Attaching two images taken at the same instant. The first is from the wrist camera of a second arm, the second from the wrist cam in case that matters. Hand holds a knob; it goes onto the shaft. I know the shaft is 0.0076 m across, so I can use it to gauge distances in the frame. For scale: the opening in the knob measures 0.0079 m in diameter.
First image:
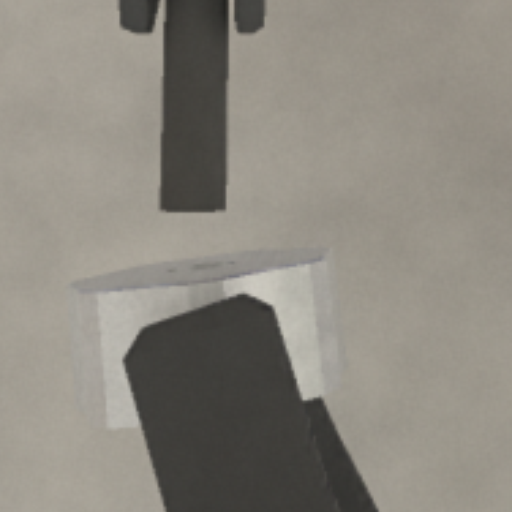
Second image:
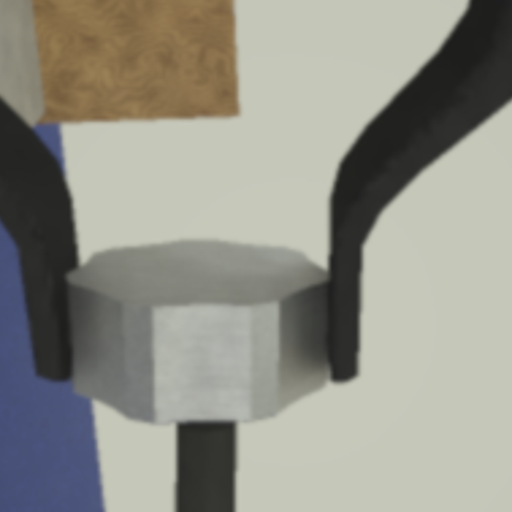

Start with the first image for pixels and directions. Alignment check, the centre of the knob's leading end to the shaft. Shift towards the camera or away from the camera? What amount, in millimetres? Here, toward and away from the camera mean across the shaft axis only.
0.5 mm towards
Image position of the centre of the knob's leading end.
(202, 266)
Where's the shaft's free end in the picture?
(193, 210)
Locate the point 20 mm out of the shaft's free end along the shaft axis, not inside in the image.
(189, 397)
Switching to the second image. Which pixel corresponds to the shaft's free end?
(206, 422)
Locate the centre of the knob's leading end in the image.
(201, 375)
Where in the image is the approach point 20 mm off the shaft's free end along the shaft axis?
(207, 261)
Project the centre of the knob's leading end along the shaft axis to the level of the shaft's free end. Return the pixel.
(200, 424)
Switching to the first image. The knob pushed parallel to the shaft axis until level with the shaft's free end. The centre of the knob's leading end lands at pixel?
(202, 210)
